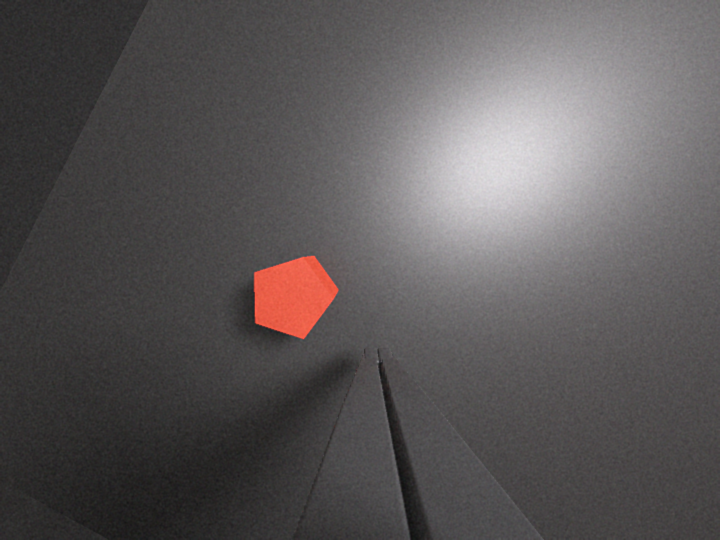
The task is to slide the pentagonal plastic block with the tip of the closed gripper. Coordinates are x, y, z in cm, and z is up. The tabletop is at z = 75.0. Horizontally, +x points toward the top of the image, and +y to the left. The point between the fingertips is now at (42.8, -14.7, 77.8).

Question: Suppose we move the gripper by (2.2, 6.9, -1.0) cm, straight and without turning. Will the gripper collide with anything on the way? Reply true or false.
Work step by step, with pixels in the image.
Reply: Path of the gripper's tip: (377, 357) to (267, 318)
Height above the table: 2.8 cm to 1.8 cm
After 3.4 cm, a finger hits the pentagonal plastic block at (306, 334).
Answer: true

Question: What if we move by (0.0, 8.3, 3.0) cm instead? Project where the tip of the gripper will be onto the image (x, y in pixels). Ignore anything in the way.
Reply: (209, 383)

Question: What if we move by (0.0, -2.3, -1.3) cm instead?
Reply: (411, 349)

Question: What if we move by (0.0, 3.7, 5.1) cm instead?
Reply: (292, 411)

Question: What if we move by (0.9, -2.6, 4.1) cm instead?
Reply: (441, 379)

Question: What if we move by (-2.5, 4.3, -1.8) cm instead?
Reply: (312, 381)
